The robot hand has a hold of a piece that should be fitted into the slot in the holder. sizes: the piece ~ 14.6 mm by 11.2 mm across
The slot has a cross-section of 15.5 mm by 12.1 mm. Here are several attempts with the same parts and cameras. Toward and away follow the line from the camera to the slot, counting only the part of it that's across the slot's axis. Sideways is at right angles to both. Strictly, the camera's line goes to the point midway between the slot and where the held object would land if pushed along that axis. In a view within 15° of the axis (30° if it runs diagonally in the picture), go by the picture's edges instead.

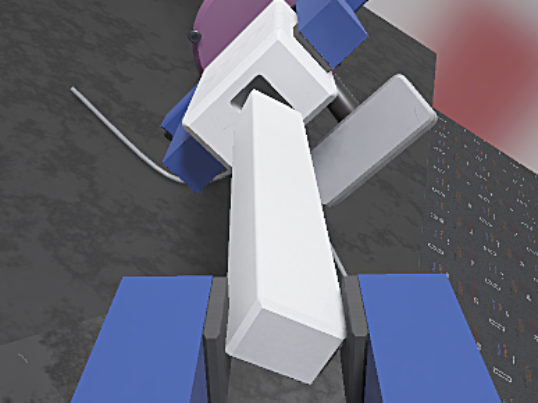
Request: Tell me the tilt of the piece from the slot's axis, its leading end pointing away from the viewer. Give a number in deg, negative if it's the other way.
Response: -2
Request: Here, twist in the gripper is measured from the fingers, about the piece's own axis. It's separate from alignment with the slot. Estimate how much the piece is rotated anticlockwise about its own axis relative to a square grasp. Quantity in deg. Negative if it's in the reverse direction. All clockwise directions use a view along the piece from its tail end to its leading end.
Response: -29
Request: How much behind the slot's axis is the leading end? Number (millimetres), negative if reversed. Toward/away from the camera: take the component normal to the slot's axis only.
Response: -1
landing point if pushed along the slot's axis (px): (268, 105)
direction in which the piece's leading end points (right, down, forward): [-0.07, -0.50, 0.86]

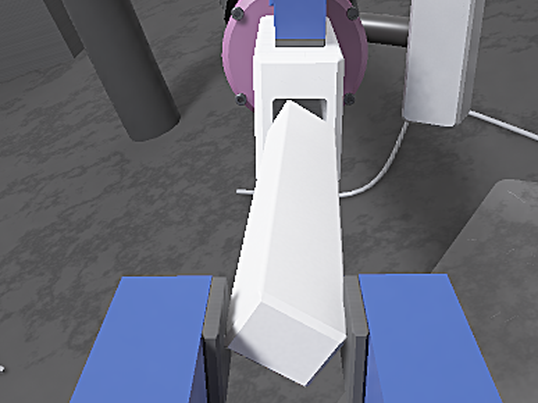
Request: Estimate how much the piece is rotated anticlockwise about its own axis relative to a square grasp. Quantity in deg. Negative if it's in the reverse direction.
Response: -32
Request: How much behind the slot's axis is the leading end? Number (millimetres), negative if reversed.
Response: -2
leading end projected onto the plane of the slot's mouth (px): (299, 113)
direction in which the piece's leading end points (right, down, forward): [0.03, -0.46, 0.89]

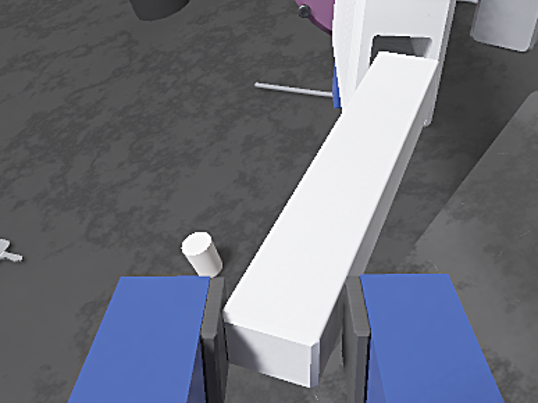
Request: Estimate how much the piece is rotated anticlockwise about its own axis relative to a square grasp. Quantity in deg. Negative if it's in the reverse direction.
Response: 0
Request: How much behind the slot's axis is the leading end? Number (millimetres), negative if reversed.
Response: -2
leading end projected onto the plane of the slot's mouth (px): (399, 52)
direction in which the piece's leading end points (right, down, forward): [0.34, -0.61, 0.72]

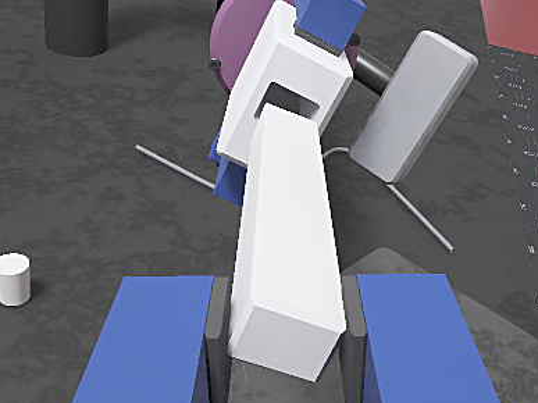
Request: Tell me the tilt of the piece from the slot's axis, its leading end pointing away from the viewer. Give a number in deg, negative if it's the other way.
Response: 0
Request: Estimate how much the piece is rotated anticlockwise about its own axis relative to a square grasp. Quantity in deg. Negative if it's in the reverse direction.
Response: -22
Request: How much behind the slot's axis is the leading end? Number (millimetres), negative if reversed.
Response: 2
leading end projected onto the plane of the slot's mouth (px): (283, 117)
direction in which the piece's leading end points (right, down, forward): [-0.03, -0.46, 0.89]

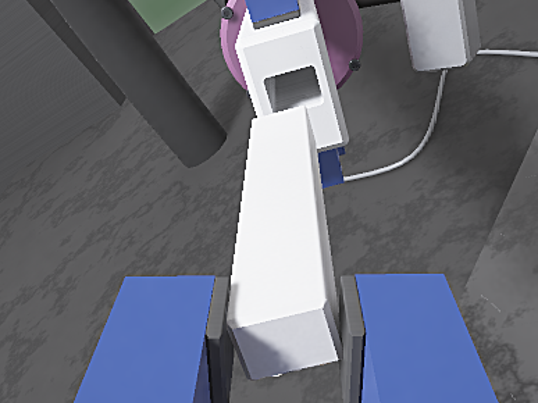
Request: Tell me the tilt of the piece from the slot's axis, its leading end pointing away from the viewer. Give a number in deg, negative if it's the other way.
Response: 0
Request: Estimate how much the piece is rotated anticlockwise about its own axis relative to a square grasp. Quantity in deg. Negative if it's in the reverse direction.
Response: 15
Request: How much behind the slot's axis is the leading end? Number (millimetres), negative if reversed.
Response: 4
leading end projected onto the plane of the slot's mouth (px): (284, 105)
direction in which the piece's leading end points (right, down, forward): [-0.03, -0.46, 0.89]

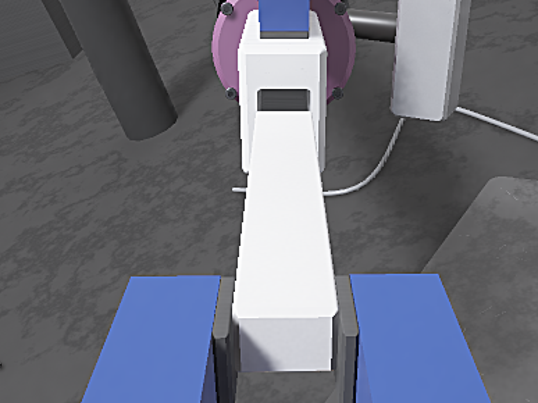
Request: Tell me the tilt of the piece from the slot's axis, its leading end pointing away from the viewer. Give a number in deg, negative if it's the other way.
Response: 0
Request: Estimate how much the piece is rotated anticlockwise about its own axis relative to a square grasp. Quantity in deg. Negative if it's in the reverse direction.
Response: 0
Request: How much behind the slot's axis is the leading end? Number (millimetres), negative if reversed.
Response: 0
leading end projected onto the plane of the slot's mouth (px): (284, 109)
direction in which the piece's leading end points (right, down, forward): [-0.03, -0.46, 0.89]

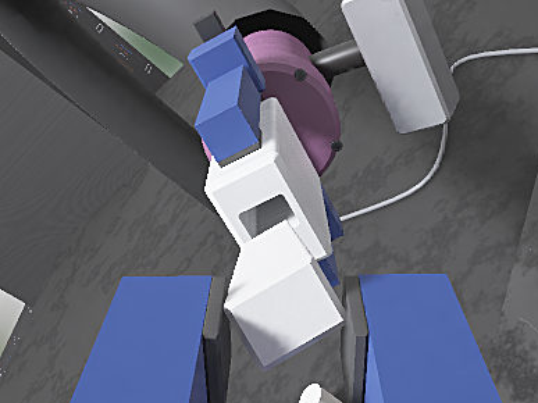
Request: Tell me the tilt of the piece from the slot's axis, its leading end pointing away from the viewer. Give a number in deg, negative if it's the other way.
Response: 23
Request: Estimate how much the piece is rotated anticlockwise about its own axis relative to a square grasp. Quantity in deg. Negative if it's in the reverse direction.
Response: 30
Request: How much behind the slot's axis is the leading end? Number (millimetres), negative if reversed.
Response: 1
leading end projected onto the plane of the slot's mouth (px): (273, 222)
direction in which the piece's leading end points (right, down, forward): [-0.06, -0.06, 1.00]

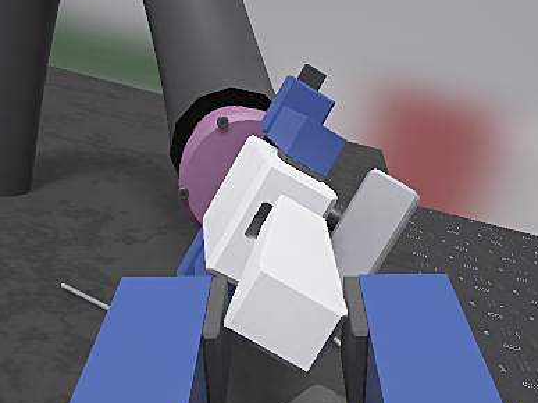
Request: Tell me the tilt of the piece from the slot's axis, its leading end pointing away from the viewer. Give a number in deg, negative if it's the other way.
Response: 10
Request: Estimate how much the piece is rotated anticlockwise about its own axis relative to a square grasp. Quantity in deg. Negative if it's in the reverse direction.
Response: -31
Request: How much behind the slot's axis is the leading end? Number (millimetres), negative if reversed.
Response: -3
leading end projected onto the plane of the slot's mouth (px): (287, 213)
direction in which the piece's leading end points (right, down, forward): [0.00, -0.15, 0.99]
